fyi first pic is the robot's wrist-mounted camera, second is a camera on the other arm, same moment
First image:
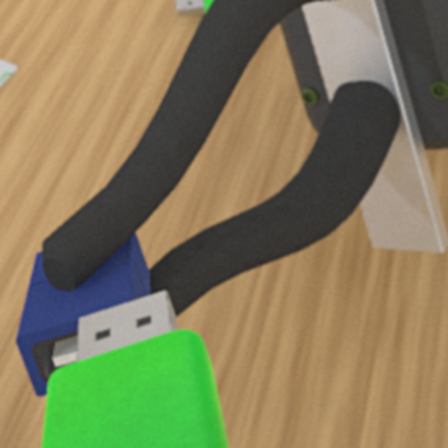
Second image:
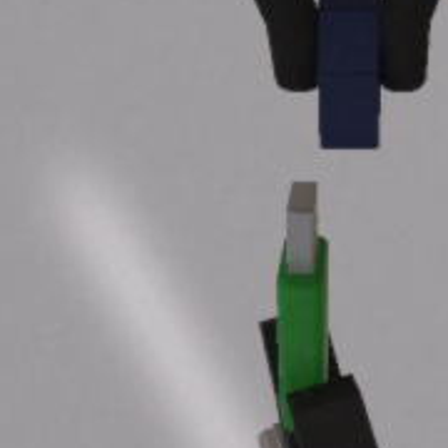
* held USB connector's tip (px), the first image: (127, 318)
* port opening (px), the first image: (83, 351)
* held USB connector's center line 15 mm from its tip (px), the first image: (131, 392)
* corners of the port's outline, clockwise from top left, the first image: (35, 347), (120, 323), (132, 354), (47, 379)
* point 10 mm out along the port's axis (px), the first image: (78, 399)
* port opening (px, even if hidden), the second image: (351, 127)
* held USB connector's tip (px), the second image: (302, 195)
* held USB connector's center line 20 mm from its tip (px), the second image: (303, 297)
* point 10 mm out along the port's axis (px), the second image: (351, 179)
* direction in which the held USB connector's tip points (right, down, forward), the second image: [0.02, -0.91, -0.40]
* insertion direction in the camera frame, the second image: [0.00, -0.89, -0.45]
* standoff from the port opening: 8.4 mm
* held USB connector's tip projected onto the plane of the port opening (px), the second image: (300, 150)
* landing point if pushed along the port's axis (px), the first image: (128, 283)

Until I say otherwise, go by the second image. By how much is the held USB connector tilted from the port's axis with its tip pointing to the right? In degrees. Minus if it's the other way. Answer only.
1.3

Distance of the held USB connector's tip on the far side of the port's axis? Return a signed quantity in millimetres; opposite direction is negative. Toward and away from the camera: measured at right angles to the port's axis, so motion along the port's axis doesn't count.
-8.7

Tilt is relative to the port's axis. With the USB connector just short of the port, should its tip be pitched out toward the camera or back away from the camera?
Out toward the camera

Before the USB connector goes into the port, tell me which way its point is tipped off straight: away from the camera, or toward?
Away

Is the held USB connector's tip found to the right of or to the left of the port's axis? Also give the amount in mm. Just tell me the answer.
8.6 mm left

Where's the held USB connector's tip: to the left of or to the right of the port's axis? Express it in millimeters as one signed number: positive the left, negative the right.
8.6

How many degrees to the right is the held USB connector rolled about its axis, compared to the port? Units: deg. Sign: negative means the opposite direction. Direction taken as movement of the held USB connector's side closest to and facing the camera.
0.0

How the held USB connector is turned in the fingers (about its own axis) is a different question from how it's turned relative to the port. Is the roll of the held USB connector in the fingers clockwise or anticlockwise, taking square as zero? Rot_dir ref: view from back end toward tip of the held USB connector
anticlockwise
